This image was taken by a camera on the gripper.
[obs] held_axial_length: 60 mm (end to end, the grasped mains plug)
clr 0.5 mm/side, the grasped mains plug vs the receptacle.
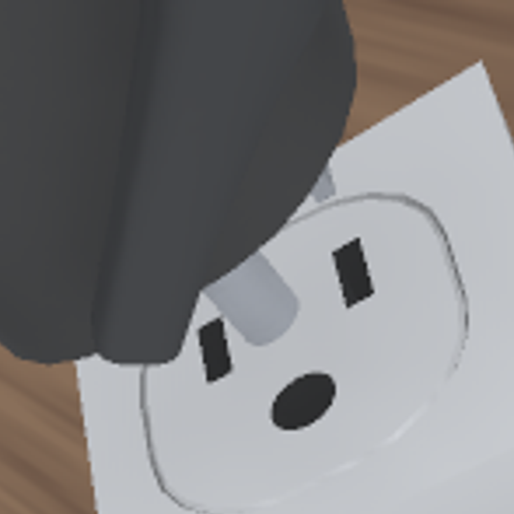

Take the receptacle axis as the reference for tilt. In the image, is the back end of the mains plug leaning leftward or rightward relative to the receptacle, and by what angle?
Leftward, 6°
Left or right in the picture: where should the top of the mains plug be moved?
Right
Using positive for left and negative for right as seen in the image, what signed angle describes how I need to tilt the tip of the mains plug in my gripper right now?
6°
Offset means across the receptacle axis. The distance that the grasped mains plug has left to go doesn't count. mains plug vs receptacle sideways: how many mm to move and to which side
1.3 mm, left
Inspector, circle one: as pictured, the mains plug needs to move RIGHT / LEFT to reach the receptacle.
Left
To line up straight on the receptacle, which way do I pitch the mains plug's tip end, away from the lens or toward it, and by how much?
Toward the lens, 4°
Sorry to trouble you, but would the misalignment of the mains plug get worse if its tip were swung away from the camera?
Yes
